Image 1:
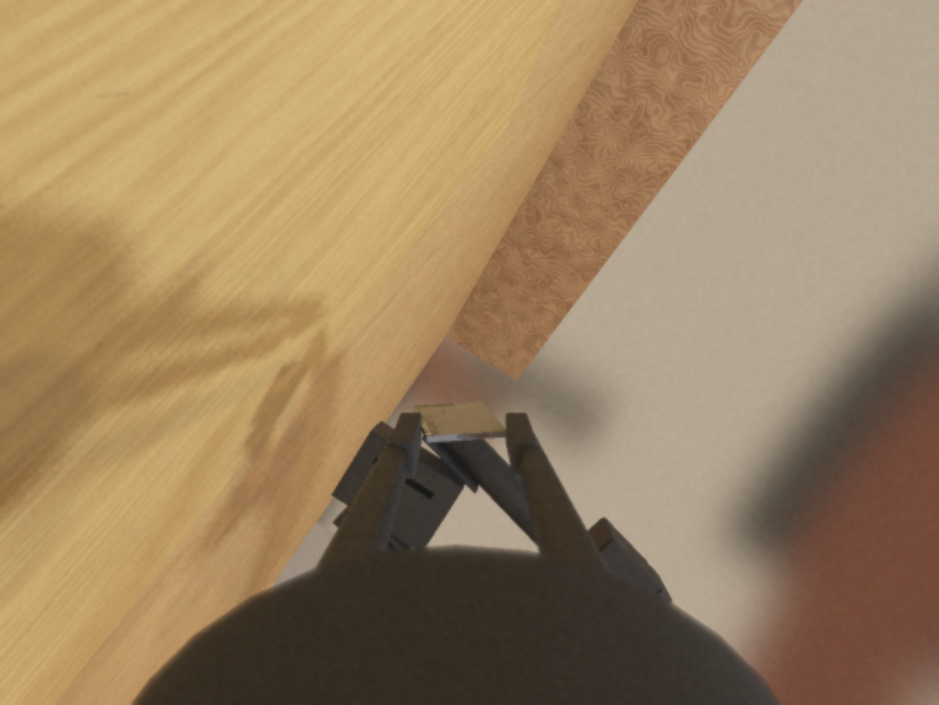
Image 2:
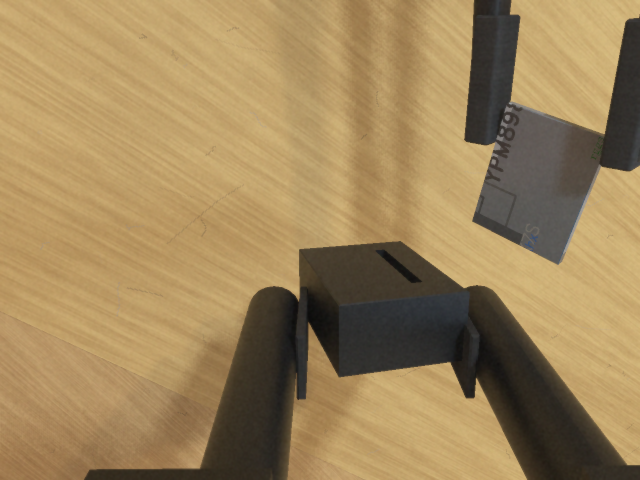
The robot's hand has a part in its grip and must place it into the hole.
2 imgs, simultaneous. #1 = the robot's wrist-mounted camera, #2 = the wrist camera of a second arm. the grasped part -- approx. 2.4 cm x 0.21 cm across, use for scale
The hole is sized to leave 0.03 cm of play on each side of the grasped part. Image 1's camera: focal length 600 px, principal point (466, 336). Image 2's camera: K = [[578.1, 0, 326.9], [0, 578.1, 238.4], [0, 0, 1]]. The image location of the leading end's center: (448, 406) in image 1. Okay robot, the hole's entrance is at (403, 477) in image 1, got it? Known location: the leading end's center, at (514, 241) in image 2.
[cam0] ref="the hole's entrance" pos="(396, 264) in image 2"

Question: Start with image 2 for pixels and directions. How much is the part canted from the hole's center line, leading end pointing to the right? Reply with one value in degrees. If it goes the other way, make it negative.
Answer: -11
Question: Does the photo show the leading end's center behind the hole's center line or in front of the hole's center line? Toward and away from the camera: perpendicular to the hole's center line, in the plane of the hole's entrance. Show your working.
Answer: Image 2: leading end at (514, 241), hole at (396, 264)
Image 1: leading end at (448, 406), hole at (403, 477)
Let g be the gap along the axis, d the offset away from image 2's camera, and s the offset to the right in image 2
s ≈ 27.6 mm
In image 2 it looks 6.9 mm out along the axis: 0.95 g + 0.32 d - 0.03 s = 6.9
In image 1 it looks 0.1 mm across the axis (right is positive): -0.88 d + 0.47 s = 0.1
Solving: g = 3.2 mm, d = 14.6 mm
Answer: Behind
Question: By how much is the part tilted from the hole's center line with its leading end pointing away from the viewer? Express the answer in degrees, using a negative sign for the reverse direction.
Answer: +14
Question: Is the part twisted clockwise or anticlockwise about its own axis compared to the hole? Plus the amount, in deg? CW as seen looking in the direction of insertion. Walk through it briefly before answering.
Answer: Across its leading end, its midline runs from (473, 220) to (559, 263)
Matched to the hole, that would run from (492, 216) to (540, 269)
So it's rolled about 32° anticlockwise
Answer: Anticlockwise, 32°
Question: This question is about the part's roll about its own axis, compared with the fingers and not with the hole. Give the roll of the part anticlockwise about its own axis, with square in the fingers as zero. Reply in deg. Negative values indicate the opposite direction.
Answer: 0
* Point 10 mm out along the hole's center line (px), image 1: (397, 486)
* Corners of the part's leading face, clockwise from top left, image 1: (413, 405), (482, 401), (482, 407), (413, 411)
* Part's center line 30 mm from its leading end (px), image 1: (466, 434)
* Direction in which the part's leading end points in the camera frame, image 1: [-0.20, -0.16, 0.97]
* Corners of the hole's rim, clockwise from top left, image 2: (374, 250), (384, 249), (422, 282), (411, 283)
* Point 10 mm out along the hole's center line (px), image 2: (398, 224)
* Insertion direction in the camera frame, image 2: [0.00, 0.96, 0.28]
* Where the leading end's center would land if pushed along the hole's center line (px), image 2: (513, 254)
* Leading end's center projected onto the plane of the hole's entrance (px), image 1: (449, 404)
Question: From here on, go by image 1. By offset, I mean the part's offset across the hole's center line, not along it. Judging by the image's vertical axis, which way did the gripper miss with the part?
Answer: Up
